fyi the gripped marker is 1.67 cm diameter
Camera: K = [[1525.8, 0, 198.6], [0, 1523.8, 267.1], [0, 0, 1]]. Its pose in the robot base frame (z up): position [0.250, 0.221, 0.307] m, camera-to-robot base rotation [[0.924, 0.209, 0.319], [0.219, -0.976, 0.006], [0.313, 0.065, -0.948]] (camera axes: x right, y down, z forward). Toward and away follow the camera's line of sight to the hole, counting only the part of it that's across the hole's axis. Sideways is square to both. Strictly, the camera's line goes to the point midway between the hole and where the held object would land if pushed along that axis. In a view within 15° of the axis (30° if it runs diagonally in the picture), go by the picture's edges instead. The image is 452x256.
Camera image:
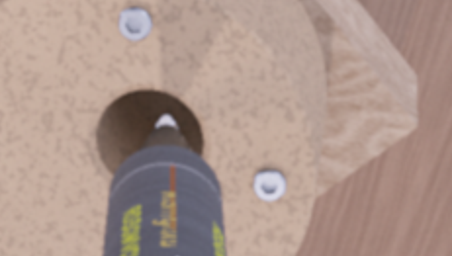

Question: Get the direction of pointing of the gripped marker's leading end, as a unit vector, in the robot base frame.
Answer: [0.19, 0.41, -0.89]
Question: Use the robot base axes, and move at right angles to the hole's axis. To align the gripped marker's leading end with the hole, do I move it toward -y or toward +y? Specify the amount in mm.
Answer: -y, 4.7 mm
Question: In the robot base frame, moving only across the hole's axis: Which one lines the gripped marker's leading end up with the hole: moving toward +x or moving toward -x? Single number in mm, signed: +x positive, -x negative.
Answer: -1.3
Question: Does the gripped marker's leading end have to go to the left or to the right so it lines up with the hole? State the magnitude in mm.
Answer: Left, 1.2 mm
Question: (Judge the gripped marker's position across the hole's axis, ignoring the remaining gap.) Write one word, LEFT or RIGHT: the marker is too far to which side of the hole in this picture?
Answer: RIGHT
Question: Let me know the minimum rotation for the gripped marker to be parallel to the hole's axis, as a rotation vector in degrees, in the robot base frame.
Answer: [3, -7, -3]
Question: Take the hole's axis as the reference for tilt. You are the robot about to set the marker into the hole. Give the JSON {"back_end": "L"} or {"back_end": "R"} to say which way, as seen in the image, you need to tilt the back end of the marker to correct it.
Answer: {"back_end": "L"}
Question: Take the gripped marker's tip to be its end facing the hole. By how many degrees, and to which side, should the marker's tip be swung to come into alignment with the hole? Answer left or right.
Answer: 7 degrees, right
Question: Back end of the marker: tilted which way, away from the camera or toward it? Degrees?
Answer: Toward the camera, 3°
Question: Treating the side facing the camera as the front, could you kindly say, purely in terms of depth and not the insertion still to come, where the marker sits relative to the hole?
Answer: In front of it
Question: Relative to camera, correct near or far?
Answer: Far
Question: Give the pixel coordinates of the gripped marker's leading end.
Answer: (166, 120)
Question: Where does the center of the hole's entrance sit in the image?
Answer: (148, 143)
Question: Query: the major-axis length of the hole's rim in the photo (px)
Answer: 110 px
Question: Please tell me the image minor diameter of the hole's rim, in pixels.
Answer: 101 px
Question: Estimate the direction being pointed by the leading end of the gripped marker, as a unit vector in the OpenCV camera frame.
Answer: [-0.02, -0.42, 0.91]
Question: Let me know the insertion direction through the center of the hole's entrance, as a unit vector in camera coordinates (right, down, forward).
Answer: [0.12, -0.42, 0.90]
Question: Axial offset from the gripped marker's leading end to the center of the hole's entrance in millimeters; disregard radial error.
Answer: 1.2 mm
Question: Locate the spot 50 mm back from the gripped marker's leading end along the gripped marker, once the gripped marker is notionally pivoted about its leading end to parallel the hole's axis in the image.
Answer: (115, 242)
